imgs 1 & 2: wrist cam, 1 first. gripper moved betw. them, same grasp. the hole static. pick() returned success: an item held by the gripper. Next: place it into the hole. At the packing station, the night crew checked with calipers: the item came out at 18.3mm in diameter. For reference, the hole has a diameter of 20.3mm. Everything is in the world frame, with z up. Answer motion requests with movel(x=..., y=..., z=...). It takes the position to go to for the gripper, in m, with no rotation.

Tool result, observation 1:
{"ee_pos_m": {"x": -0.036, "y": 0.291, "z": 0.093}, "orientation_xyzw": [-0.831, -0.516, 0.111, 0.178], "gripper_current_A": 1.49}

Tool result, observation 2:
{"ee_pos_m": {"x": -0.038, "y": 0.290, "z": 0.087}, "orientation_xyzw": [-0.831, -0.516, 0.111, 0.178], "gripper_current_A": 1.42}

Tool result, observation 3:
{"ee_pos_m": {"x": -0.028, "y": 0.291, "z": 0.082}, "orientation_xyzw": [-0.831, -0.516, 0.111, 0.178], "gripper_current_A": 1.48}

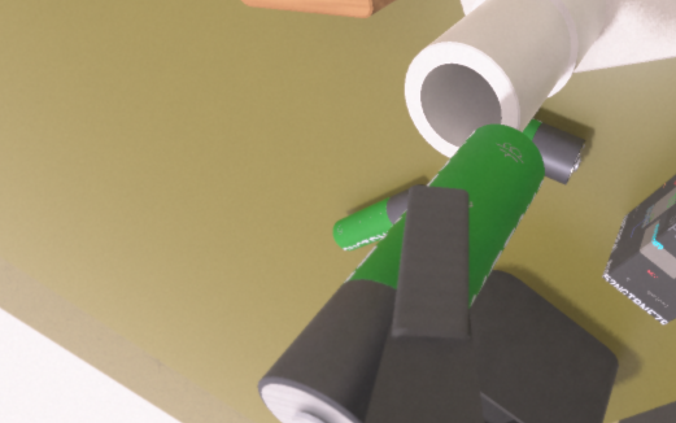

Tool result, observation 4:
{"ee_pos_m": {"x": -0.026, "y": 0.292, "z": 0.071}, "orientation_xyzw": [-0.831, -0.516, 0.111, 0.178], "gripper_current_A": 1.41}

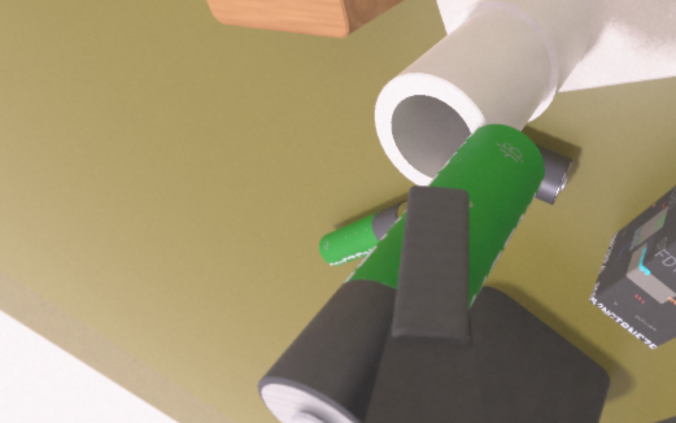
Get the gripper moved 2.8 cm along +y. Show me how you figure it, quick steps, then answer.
Now at {"x": -0.026, "y": 0.292, "z": 0.071}
Move by {"x": 0.000, "y": 0.028, "z": 0.000}
x: -0.026 + 0.000 = -0.026
y: 0.292 + 0.028 = 0.320
z: 0.071 + 0.000 = 0.071
Answer: movel(x=-0.026, y=0.320, z=0.071)
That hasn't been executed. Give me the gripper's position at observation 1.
{"x": -0.036, "y": 0.291, "z": 0.093}
